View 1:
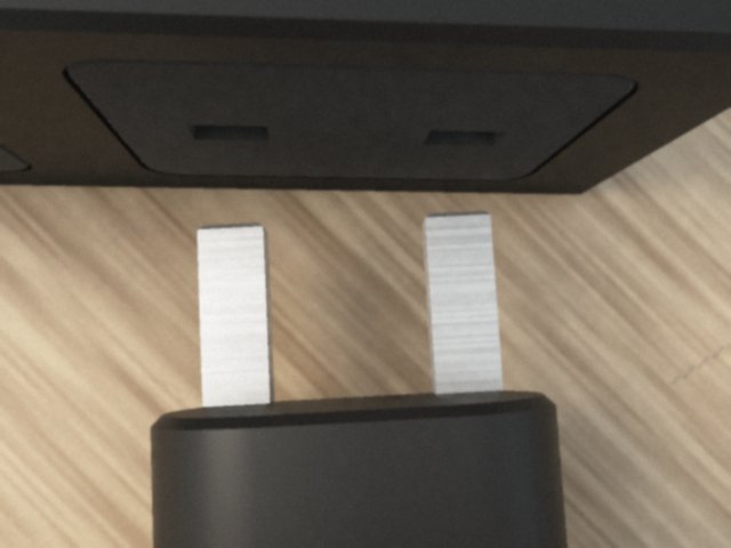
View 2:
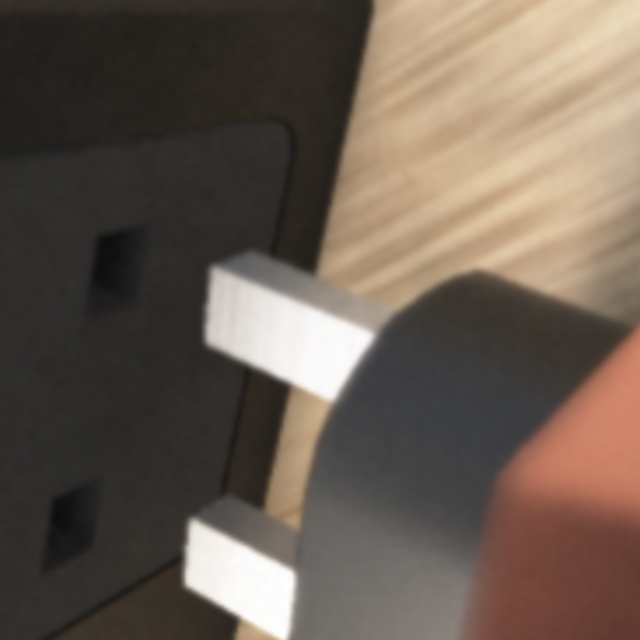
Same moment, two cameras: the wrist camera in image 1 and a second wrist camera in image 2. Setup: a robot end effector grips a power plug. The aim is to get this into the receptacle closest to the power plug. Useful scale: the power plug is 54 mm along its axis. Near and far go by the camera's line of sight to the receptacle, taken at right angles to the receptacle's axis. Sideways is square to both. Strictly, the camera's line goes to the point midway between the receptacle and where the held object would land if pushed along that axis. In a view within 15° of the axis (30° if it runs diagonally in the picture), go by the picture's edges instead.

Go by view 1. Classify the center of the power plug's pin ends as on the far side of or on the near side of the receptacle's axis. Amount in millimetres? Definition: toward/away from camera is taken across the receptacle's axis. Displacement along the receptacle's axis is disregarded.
Far side, 5 mm
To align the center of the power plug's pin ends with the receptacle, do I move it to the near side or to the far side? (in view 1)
Near side
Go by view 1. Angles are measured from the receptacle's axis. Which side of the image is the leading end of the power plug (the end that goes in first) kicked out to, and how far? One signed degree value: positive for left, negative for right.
3°
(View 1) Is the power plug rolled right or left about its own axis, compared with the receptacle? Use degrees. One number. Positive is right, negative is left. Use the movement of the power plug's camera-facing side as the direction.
-4
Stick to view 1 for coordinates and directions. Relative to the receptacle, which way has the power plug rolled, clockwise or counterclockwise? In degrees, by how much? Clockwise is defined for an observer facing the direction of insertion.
Counterclockwise, 4°
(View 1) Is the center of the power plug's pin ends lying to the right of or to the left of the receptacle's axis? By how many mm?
0 mm
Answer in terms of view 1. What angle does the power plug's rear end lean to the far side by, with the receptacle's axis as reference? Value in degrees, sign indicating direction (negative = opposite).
0
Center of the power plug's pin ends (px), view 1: (344, 220)
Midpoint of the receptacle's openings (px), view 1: (348, 135)
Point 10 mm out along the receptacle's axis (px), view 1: (347, 241)
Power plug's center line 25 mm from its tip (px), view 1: (357, 478)
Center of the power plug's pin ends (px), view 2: (212, 419)
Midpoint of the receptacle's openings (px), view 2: (94, 402)
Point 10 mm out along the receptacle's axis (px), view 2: (192, 457)
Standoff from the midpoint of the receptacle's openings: 7 mm
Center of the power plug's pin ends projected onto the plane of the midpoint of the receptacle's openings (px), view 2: (145, 382)
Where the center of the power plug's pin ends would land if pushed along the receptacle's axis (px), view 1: (344, 149)
